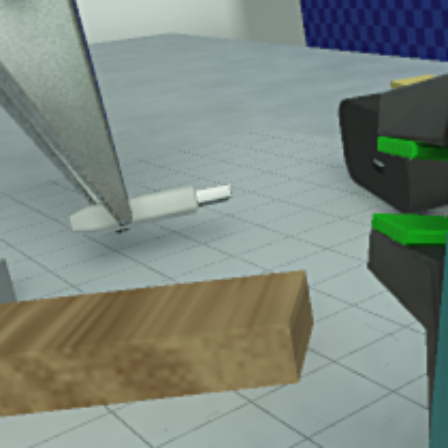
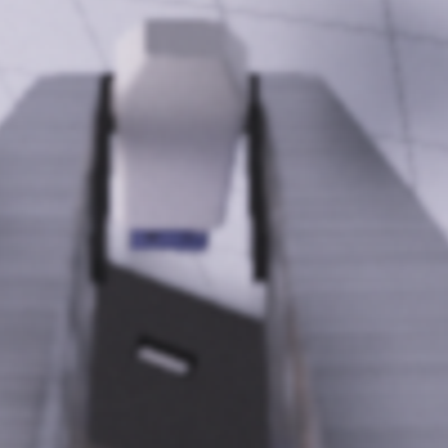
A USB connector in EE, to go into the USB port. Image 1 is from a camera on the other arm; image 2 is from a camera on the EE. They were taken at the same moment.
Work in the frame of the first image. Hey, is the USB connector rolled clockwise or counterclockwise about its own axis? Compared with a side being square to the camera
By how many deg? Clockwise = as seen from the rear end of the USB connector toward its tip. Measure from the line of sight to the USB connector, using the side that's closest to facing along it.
Unclear from this view: somewhere between 10 deg clockwise and 20 deg counterclockwise. A closer look or another angle would help.

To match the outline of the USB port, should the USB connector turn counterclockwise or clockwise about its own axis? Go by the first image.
clockwise

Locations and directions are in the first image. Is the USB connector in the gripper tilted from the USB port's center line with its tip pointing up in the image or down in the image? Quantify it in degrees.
0 deg
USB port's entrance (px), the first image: [377, 165]
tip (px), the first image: [228, 192]
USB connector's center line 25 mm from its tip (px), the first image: [157, 207]
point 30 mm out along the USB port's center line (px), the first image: [302, 181]
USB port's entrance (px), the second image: [165, 355]
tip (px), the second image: [168, 238]
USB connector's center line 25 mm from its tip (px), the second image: [175, 158]
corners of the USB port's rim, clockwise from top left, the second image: [140, 333], [199, 356], [190, 378], [130, 354]
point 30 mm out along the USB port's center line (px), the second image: [170, 299]
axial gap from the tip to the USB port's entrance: 57.5 mm
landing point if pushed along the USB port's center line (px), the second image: [158, 361]
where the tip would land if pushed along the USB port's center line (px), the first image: [377, 162]
